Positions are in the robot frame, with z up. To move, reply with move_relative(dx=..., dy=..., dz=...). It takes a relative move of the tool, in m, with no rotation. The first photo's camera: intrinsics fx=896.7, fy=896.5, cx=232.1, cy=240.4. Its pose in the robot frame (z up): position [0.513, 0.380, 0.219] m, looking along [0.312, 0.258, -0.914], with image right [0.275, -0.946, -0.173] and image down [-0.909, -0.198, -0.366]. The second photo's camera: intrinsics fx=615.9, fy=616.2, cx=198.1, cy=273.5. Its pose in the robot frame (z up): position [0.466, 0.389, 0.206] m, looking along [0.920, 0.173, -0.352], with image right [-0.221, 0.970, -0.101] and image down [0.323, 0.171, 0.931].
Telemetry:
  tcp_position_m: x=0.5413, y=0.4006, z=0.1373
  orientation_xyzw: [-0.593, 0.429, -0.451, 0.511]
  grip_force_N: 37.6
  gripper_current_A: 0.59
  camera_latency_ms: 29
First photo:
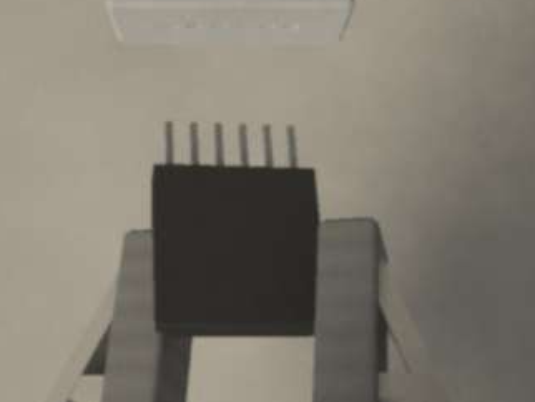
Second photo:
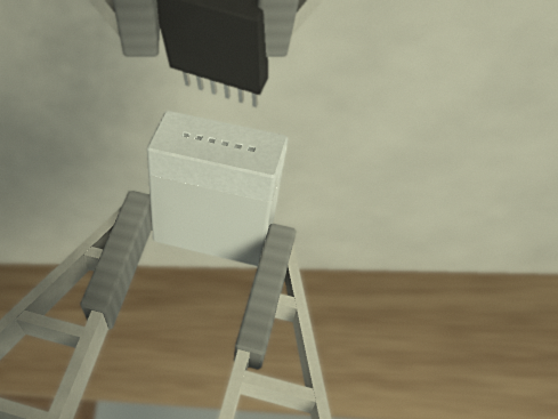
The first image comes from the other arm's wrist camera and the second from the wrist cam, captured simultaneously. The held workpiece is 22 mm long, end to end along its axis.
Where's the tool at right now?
x=0.5413, y=0.4006, z=0.1373
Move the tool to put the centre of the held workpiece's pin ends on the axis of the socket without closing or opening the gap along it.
move_relative(dx=0.0000, dy=0.0000, dz=0.0001)
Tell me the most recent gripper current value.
0.59 A
